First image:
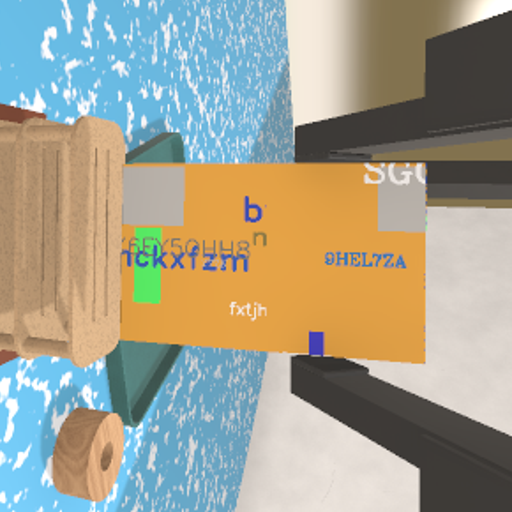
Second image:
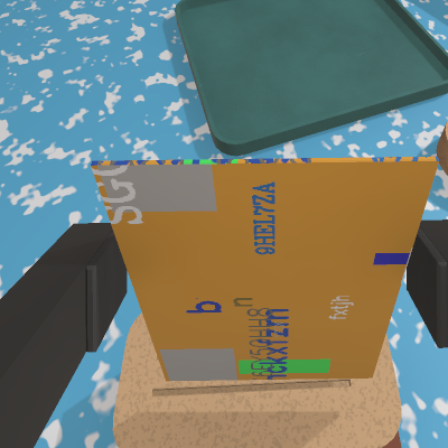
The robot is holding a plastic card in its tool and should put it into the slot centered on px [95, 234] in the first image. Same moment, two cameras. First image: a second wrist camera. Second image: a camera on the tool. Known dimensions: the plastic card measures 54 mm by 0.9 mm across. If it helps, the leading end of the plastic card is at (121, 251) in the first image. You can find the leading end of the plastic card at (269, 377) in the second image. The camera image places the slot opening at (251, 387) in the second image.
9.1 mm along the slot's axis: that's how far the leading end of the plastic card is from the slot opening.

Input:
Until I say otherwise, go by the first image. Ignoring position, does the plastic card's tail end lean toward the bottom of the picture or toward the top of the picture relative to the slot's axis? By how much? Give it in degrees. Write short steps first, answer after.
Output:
Tip at (121, 251)
50 mm back along its center line: (288, 257)
If it were straight, that would be at (286, 261)
The difference has a component of 3.3 px toward the top of the picture
At about 3.59 px/mm, that's 3.3 / 3.59 = 0.9 mm
Its tail end leans asin(0.9 / 50) = 1° that way, so its tip points toward the bottom of the picture
Final answer: Up, 1 deg
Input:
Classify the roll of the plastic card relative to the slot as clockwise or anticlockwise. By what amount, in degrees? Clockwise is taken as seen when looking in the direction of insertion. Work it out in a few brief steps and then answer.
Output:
Across its tip, its midline runs from (120, 335) to (123, 168)
Matched to the slot, that would run from (120, 334) to (122, 168)
So it's rolled about 2° clockwise
Final answer: Clockwise, 2 deg
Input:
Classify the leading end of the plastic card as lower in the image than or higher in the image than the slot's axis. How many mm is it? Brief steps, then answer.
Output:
Tip at (121, 251), slot at (95, 234)
Gap along the axis ≈ 9.1 mm
Pushed straight in, it lands at (95, 249)
Its miss has a component of 15.4 px toward the bottom of the picture
Scale that way ≈ 3.2 px/mm
Offset = 15.4 / 3.2 = 4.8 mm
Final answer: Lower, 4.8 mm
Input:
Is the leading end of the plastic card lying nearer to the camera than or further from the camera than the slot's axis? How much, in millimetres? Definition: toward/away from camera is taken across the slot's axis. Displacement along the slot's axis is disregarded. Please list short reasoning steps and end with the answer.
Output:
Tip at (121, 251), slot at (95, 234)
Gap along the axis ≈ 9.1 mm
Pushed straight in, it lands at (95, 249)
Its miss has a component of 1.0 px further from the camera
Scale that way ≈ 1.48 px/mm
Offset = 1.0 / 1.48 = 0.7 mm
Final answer: Further, 0.7 mm
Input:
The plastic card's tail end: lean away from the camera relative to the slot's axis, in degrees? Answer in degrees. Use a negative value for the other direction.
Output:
7
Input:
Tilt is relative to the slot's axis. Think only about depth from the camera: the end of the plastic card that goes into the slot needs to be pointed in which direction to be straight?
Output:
Away from the camera
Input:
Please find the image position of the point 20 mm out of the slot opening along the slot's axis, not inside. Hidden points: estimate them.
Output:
(154, 237)
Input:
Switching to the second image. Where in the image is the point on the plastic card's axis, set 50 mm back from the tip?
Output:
(267, 279)
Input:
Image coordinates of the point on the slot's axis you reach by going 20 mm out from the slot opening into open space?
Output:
(249, 368)
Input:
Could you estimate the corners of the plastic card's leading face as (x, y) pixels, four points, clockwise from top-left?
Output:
(171, 377), (366, 374), (367, 378), (171, 381)
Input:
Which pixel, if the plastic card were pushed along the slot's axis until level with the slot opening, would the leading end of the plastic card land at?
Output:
(269, 385)
